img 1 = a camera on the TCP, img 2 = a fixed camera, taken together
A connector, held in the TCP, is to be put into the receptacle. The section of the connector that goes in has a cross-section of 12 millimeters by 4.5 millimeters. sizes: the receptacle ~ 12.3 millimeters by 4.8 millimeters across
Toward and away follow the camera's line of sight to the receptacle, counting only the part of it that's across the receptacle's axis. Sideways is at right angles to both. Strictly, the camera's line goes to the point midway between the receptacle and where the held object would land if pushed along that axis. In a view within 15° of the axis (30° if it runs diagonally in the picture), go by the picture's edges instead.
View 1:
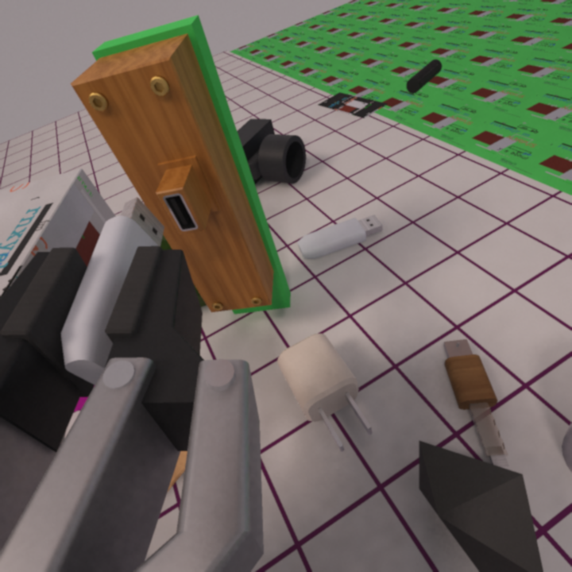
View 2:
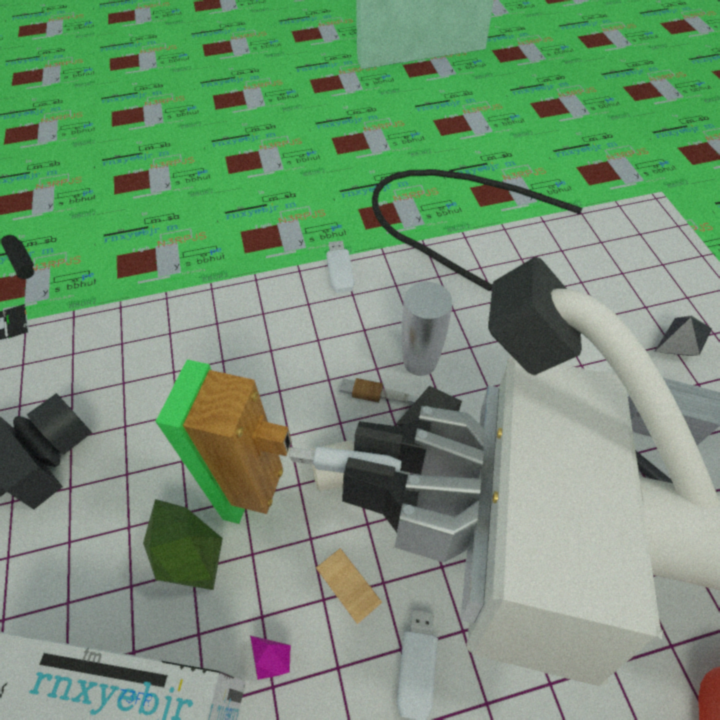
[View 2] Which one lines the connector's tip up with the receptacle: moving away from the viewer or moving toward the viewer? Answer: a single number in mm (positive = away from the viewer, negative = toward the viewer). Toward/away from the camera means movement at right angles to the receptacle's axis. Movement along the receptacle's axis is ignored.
7.3

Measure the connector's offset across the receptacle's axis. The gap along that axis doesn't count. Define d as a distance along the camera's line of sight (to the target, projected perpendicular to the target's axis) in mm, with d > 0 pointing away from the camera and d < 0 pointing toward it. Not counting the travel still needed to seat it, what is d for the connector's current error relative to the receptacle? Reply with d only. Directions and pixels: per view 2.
-7.3

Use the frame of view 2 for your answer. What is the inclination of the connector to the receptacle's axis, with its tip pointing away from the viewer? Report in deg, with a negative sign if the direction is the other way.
-3.4

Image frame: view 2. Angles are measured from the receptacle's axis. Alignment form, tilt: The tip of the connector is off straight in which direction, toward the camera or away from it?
The tip is off straight by 3.4° toward the camera.

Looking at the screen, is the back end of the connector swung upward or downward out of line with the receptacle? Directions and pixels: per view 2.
upward

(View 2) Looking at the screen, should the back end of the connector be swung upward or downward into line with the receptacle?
downward

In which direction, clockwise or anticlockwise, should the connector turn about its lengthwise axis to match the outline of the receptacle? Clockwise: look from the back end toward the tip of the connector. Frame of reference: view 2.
Clockwise

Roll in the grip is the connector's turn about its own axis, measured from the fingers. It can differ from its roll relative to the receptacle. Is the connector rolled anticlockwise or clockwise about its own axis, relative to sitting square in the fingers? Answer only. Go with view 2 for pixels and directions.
Anticlockwise
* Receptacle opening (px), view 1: [181, 213]
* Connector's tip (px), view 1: [145, 215]
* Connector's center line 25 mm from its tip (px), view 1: [127, 276]
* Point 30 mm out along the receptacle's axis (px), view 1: [155, 286]
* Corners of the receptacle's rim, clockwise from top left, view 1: [164, 197], [179, 194], [196, 227], [182, 229]
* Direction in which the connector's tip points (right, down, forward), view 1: [-0.09, -0.74, 0.67]
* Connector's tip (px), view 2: [291, 454]
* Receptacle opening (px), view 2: [287, 441]
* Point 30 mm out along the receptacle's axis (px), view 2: [346, 455]
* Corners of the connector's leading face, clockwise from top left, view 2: [290, 446], [293, 452], [291, 462], [288, 456]
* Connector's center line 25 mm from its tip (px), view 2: [343, 461]
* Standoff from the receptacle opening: 5.0 mm
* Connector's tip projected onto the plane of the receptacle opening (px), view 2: [281, 452]
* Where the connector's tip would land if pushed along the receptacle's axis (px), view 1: [150, 204]

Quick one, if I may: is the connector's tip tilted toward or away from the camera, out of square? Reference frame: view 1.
Away

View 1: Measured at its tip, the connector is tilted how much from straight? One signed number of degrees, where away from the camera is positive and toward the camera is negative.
+3.6°
